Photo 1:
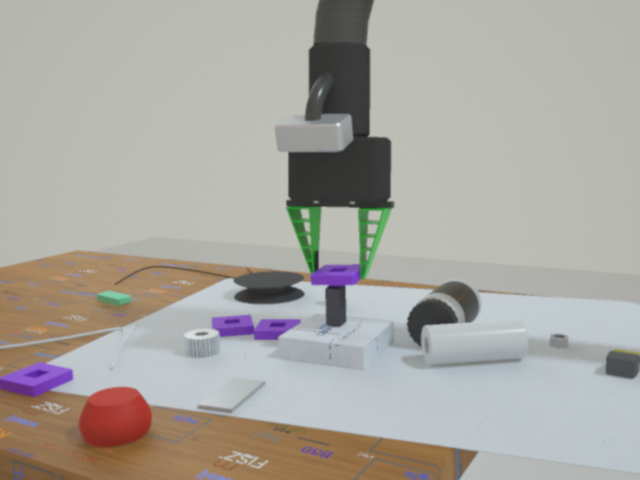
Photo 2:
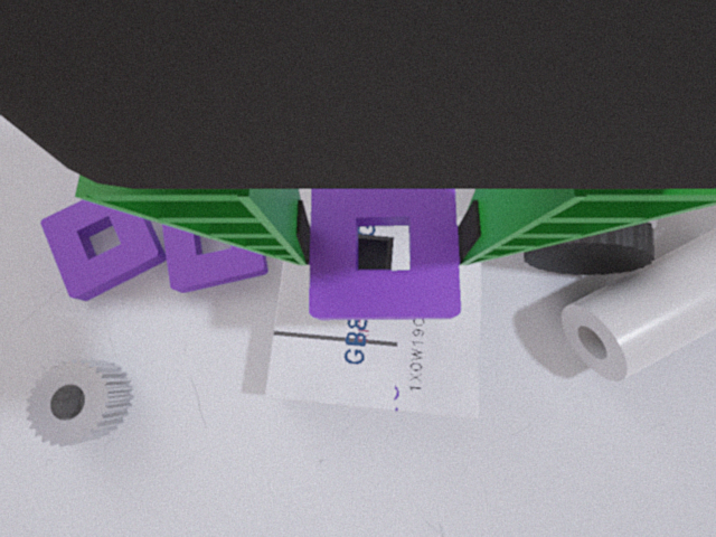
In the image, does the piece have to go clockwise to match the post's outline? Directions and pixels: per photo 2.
Yes.

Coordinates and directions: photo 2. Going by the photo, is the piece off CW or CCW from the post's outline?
It's off 5.3° CCW.

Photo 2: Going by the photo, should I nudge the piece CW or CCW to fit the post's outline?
Nudge it 5.3° CW.

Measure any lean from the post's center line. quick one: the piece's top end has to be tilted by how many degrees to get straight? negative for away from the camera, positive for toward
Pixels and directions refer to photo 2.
-2.6°

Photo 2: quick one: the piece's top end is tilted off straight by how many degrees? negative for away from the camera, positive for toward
+2.6°

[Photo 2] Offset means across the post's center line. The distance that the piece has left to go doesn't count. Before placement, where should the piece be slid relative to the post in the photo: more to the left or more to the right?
It should be slid more to the left.

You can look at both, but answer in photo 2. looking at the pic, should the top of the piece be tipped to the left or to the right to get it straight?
right

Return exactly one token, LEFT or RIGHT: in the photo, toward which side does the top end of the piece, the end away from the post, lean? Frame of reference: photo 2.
LEFT
